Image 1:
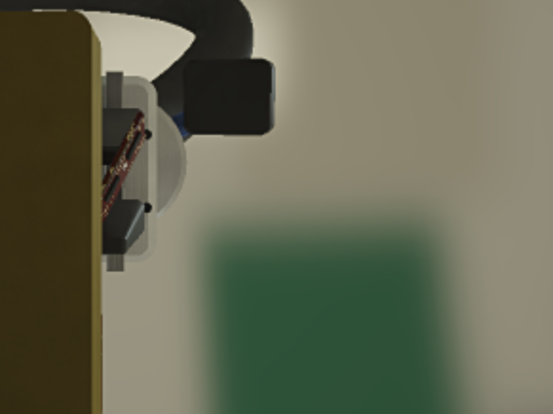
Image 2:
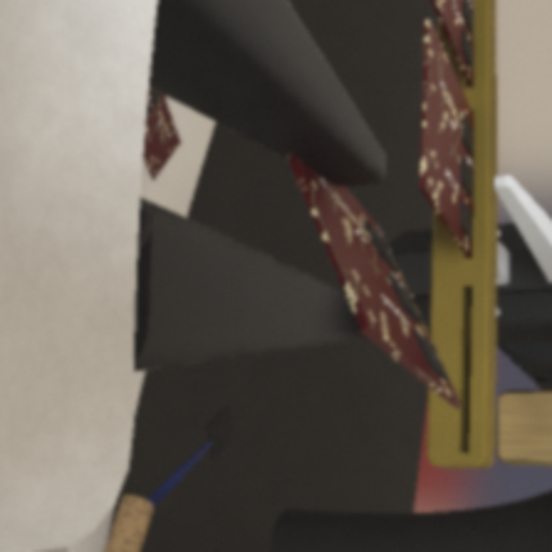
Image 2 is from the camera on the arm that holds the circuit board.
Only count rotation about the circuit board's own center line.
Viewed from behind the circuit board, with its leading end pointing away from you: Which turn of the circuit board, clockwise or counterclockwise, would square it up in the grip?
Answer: clockwise
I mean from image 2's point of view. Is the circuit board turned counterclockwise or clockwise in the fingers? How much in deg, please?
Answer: 27° counterclockwise
